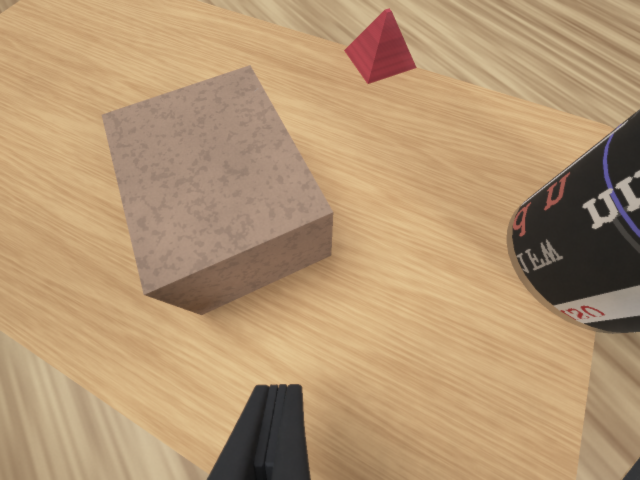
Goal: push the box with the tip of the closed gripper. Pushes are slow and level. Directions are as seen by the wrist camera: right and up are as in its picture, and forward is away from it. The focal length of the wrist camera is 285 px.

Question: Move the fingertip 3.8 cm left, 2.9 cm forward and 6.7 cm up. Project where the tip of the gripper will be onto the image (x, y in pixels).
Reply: (194, 186)

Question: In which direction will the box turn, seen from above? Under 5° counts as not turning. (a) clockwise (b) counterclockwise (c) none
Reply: a

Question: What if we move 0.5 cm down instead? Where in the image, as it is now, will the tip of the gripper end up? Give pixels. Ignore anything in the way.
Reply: (279, 411)

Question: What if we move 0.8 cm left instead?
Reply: (252, 395)

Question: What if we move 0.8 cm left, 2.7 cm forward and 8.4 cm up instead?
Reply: (270, 142)

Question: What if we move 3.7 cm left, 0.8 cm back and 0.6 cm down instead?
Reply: (136, 434)

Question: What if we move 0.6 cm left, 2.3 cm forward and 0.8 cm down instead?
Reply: (273, 383)
